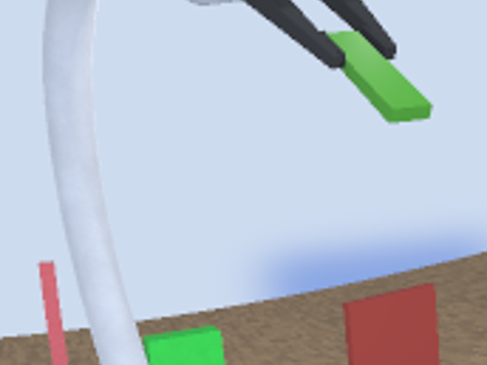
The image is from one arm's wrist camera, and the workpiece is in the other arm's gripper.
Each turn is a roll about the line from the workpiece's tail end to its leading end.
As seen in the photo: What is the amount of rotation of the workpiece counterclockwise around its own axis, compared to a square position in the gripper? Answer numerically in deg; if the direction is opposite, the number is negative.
-5
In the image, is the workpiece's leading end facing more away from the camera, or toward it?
Toward
